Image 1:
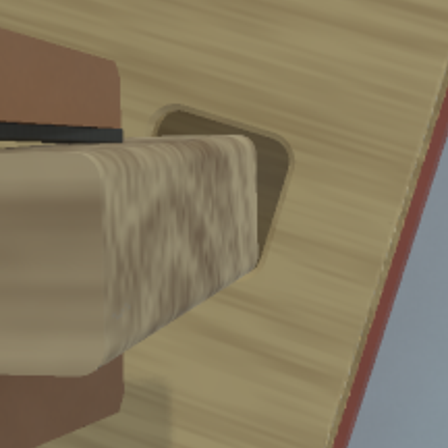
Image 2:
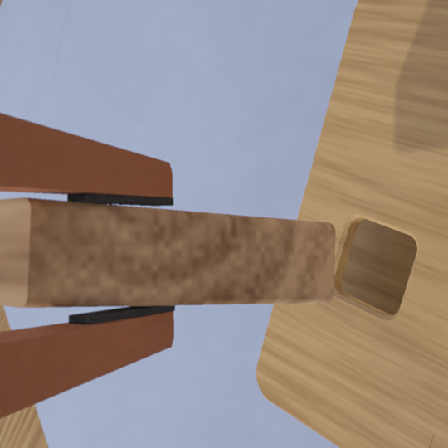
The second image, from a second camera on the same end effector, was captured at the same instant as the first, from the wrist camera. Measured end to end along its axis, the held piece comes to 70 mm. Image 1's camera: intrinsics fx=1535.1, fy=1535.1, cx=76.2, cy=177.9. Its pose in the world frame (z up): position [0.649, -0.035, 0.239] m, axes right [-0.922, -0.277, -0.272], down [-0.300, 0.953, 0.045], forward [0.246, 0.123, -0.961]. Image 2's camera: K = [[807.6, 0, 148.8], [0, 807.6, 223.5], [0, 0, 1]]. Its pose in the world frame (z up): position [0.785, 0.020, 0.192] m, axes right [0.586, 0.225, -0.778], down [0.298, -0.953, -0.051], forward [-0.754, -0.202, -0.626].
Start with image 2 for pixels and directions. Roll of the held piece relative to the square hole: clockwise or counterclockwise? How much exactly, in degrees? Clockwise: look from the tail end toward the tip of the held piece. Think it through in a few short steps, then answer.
Across its tip, its midline runs from (302, 301) to (304, 222)
Matched to the square hole, that would run from (293, 298) to (313, 224)
So it's rolled about 18° counterclockwise
=> 18° counterclockwise
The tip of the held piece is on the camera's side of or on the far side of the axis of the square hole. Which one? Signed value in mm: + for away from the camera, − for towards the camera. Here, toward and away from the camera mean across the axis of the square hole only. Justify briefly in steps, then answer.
Tip at (303, 262), square hole at (371, 265)
Gap along the axis ≈ 20.6 mm
Pushed straight in, it lands at (364, 264)
Its miss has a component of 7.1 px away from the camera
Scale that way ≈ 3.79 px/mm
Offset = 7.1 / 3.79 = 1.9 mm
=> +1.9
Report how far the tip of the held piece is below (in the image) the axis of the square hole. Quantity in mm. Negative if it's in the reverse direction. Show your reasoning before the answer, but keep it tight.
Tip at (303, 262), square hole at (371, 265)
Gap along the axis ≈ 20.6 mm
Pushed straight in, it lands at (364, 264)
Its miss has a component of 1.7 px up in the image
Scale that way ≈ 4.52 px/mm
Offset = 1.7 / 4.52 = 0.4 mm
=> -0.4
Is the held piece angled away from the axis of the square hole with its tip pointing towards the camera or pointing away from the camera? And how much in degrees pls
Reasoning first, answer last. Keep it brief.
If it were straight, the held piece would be seen about 40° from end-on
It's seen about 40° from end-on
Its tail end leans 40 - 40 = 0°
=> 0°
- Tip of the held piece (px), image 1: (187, 205)
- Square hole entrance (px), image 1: (205, 192)
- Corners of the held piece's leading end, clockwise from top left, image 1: (119, 137), (255, 134), (258, 274), (122, 274)
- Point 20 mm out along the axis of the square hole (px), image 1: (173, 201)
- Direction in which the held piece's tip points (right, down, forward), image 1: [0.27, -0.05, 0.96]
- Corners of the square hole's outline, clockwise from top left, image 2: (350, 213), (418, 239), (393, 321), (328, 290)
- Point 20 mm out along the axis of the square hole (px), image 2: (312, 264)
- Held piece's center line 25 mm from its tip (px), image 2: (215, 259)
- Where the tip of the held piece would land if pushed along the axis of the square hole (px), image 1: (220, 195)
